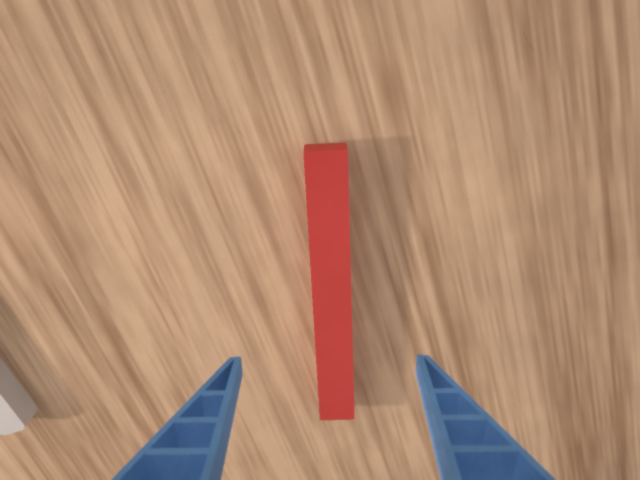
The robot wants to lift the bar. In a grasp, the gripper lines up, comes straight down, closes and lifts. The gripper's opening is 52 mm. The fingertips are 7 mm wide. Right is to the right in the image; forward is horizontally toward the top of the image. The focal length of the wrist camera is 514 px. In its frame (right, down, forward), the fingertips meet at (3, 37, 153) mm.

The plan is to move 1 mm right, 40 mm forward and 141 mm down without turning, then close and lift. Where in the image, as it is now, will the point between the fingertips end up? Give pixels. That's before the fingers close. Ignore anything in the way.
(328, 130)

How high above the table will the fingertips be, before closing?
10 mm

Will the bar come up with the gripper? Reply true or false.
false

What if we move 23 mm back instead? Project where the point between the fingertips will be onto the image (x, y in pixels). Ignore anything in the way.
(328, 424)

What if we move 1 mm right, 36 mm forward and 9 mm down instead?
(331, 242)
